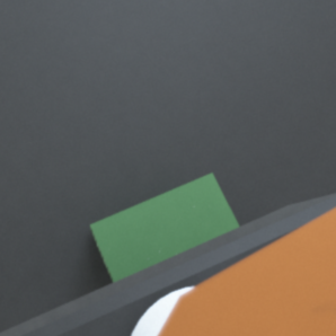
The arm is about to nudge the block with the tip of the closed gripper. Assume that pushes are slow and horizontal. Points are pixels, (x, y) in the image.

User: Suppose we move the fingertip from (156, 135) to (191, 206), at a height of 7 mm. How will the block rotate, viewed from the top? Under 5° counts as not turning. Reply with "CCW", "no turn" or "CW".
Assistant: CW
